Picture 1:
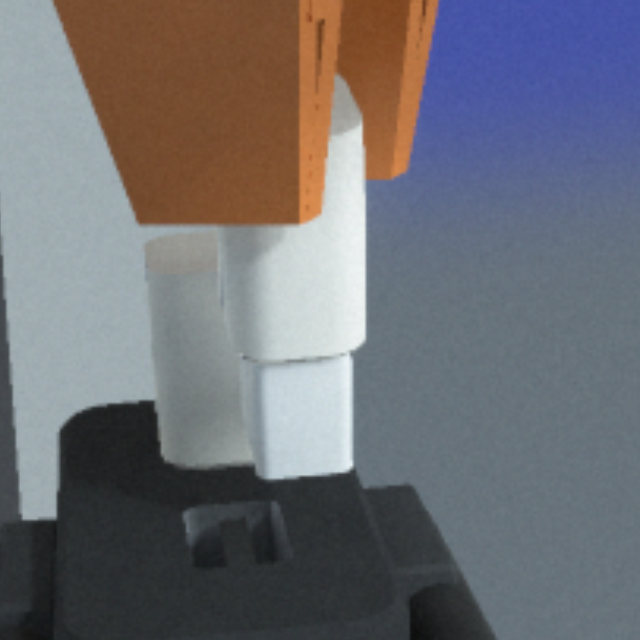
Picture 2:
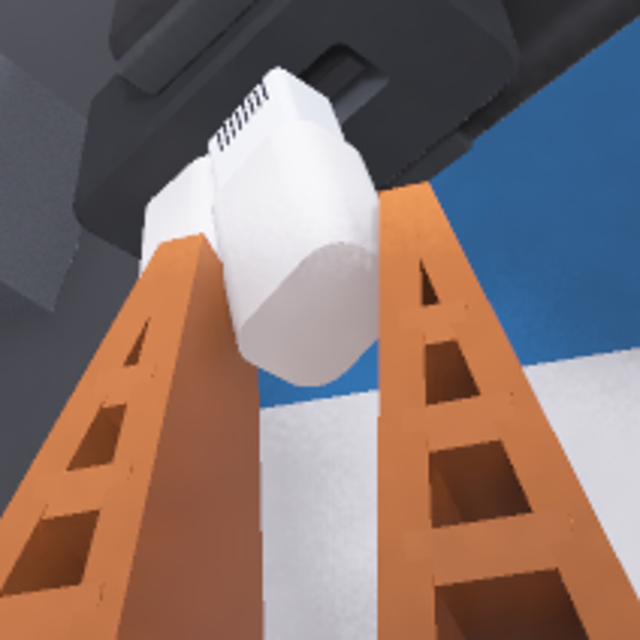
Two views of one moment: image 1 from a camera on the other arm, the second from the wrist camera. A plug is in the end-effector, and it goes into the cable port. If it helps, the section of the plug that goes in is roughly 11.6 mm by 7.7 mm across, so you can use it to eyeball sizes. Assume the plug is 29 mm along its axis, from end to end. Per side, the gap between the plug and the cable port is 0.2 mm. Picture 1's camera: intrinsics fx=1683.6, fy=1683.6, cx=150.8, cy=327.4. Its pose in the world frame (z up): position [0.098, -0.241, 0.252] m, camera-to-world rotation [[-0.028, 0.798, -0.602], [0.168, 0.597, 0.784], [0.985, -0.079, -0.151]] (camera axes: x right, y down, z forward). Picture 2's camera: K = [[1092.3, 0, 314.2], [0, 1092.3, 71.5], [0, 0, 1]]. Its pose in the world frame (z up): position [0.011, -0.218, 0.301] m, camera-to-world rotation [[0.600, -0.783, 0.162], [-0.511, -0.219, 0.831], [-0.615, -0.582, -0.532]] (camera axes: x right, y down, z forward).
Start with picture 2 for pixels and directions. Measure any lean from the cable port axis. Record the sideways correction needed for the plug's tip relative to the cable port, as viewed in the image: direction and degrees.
Right, 8°
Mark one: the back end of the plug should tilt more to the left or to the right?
left
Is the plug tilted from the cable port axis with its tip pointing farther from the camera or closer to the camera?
Farther
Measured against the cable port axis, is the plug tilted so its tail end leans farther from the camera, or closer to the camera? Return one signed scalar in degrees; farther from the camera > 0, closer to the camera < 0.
-8
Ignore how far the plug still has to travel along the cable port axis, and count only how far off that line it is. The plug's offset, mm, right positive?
-6 mm
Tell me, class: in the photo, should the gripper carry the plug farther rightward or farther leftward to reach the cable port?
It should carry it farther rightward.
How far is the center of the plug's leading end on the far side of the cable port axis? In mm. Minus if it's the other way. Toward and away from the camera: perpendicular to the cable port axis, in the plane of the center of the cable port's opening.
-2
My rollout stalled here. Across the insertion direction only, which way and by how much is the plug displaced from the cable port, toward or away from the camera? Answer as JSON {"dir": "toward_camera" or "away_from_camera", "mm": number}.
{"dir": "toward_camera", "mm": 2}
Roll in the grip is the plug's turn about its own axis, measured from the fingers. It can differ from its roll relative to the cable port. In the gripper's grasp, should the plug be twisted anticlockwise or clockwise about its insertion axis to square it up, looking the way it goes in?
Clockwise
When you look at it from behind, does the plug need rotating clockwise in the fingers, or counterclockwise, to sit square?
clockwise
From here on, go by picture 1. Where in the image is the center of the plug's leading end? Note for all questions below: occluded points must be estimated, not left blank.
(295, 438)
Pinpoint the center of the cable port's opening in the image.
(236, 533)
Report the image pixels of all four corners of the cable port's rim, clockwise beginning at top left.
(183, 508), (277, 499), (294, 560), (192, 570)
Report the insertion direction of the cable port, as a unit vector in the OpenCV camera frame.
[0.08, 0.95, 0.31]
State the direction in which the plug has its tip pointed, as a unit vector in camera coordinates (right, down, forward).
[0.07, 0.87, 0.49]
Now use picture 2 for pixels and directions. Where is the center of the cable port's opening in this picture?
(327, 93)
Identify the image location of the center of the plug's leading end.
(268, 124)
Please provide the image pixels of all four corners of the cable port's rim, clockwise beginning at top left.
(262, 107), (338, 38), (393, 78), (317, 144)
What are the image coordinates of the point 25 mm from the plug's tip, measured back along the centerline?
(315, 281)
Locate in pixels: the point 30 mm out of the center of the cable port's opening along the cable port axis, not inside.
(350, 312)
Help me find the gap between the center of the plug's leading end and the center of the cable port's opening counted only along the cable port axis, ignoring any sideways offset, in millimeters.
6 mm
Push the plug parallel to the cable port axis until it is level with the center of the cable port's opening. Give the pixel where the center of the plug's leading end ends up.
(267, 85)
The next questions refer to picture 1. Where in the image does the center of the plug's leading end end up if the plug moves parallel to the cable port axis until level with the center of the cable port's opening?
(300, 510)
